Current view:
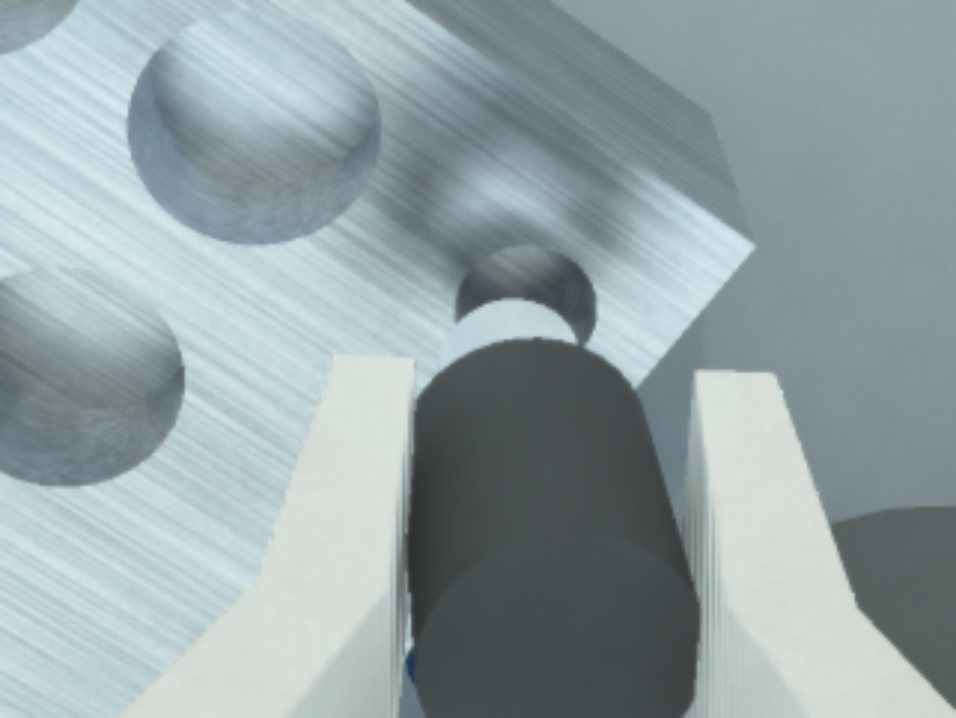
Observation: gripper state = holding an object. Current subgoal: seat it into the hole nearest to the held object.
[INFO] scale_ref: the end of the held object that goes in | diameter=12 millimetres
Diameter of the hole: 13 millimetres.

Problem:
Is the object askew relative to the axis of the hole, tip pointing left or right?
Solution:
Left
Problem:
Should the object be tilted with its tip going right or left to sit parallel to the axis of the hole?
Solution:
Right
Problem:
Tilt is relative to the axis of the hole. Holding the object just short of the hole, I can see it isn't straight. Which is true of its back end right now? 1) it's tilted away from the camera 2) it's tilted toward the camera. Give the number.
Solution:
1
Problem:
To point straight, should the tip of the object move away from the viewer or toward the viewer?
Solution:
away
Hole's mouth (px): x=526, y=311
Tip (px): x=509, y=358
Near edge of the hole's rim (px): x=521, y=245
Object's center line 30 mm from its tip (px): x=549, y=585
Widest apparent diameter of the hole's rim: 144 px
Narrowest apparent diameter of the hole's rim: 129 px
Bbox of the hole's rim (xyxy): [454, 245, 597, 375]
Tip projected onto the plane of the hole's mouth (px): x=506, y=312
